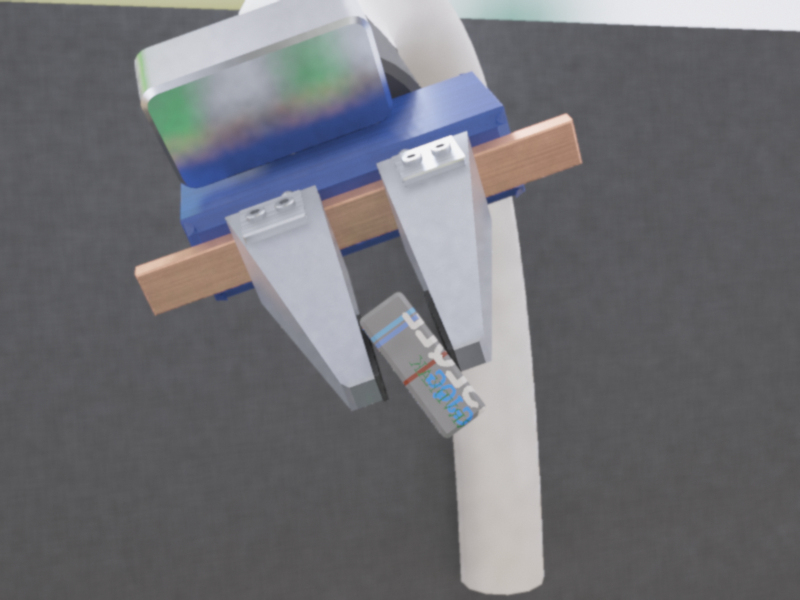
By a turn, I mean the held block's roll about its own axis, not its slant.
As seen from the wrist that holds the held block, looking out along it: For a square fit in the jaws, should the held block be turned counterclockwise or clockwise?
counterclockwise
